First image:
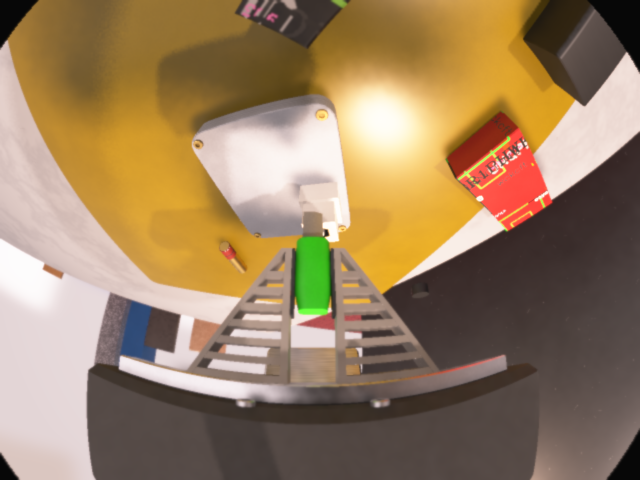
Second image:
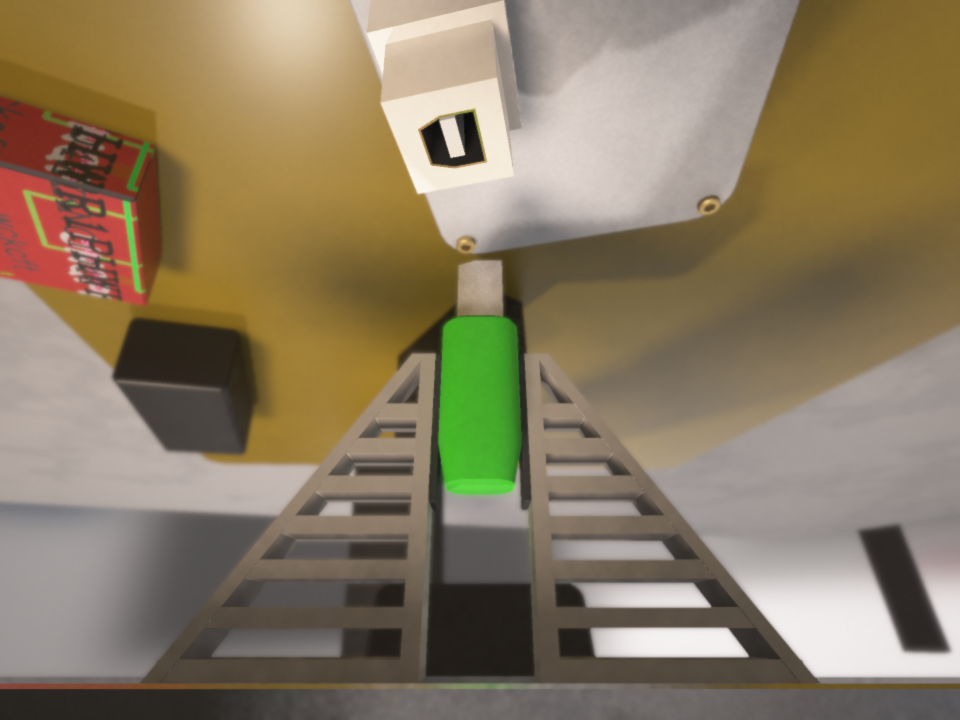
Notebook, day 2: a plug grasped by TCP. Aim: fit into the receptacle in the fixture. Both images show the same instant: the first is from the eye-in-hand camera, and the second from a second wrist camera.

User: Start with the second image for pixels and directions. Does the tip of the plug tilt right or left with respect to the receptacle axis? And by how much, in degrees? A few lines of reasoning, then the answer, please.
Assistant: Tip at (480, 274)
30 mm back along its center line: (480, 436)
If it were straight, that would be at (487, 437)
The difference has a component of 8.0 px left
At about 6.76 px/mm, that's 8.0 / 6.76 = 1.2 mm
Its tail end leans asin(1.2 / 30) = 2° that way, so its tip points right
Final answer: 2 degrees right
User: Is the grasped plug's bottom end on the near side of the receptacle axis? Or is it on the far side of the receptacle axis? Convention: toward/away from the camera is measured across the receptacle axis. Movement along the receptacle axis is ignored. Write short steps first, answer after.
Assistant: The second image: tip at (480, 274), receptacle at (452, 142)
The first image: tip at (312, 217), receptacle at (320, 233)
Let g be the gap along the axis, d the offset away from the second image's camera, and s the offset to the right in the second image
s ≈ 3.5 mm
In the second image it looks 21.3 mm out along the axis: 0.63 g + 0.78 d - 0.03 s = 21.3
In the first image it looks -6.1 mm out along the axis: 0.82 g - 0.57 d - 0.01 s = -6.1
Solving: g = 7.5 mm, d = 21.4 mm
Final answer: Far side
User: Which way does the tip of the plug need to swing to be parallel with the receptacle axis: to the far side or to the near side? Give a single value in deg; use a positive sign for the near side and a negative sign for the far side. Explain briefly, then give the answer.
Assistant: Tip at (480, 274)
30 mm back along its center line: (480, 436)
If it were straight, that would be at (487, 437)
The difference has a component of 1.6 px to the near side
At about 2.16 px/mm, that's 1.6 / 2.16 = 0.7 mm
Its tail end leans asin(0.7 / 30) = 1° that way, so its tip points to the far side
Final answer: 1
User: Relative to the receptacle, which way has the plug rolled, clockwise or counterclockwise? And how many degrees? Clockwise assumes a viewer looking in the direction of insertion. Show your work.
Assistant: Across its tip, its midline runs from (459, 274) to (500, 274)
Matched to the receptacle, that would run from (459, 276) to (500, 271)
So it's rolled about 11° clockwise
Final answer: 11 degrees clockwise
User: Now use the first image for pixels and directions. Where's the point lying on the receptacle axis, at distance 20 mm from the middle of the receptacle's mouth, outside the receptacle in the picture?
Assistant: (319, 270)
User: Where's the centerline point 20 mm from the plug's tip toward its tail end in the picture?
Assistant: (312, 263)
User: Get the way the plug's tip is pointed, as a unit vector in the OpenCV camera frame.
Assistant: [0.00, -0.88, 0.48]
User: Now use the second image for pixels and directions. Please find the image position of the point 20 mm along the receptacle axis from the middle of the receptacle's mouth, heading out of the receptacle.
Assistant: (455, 251)
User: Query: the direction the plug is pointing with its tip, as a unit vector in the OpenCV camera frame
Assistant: [0.00, -0.88, 0.48]
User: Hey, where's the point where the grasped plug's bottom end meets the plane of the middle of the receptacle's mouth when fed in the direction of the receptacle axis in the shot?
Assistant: (478, 241)
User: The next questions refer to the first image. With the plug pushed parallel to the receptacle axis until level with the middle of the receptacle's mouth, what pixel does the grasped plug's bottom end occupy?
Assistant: (313, 203)
